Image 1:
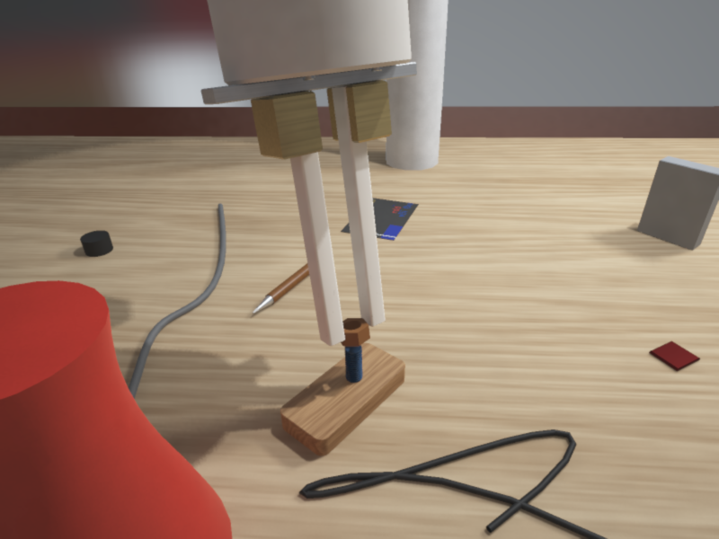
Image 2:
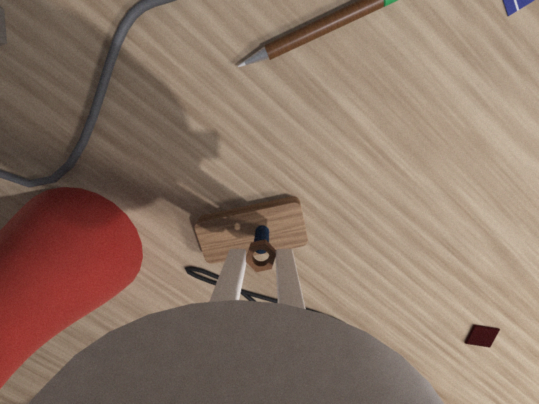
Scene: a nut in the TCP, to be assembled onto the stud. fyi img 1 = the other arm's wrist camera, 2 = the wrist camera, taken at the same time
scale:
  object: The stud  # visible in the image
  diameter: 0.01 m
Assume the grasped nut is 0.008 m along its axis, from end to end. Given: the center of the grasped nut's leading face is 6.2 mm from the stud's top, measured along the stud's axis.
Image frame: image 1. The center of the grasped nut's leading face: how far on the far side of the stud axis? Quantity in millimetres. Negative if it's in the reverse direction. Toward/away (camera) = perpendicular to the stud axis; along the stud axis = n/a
-0.1
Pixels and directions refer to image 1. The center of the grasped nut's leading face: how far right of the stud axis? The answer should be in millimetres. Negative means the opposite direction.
0.6
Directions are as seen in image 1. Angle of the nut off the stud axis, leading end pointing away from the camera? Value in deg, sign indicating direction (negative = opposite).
-9
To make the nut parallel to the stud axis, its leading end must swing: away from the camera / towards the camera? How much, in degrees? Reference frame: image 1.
away, 9°
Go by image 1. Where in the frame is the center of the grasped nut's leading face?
[354, 338]
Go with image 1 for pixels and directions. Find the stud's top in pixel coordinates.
[353, 347]
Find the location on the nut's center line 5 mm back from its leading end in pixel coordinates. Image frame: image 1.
[352, 330]
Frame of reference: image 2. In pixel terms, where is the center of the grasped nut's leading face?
[261, 253]
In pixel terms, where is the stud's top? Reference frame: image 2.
[260, 247]
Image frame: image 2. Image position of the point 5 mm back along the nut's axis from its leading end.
[260, 256]
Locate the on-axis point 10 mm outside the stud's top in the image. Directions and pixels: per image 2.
[260, 255]
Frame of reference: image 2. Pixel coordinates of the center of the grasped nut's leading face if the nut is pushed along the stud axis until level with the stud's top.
[261, 248]
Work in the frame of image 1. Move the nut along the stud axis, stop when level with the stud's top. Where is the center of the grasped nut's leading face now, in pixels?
[354, 347]
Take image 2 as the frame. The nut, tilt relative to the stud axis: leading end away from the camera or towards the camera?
away
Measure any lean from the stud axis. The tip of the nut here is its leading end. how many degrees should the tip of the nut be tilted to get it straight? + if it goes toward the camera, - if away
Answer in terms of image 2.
+11°
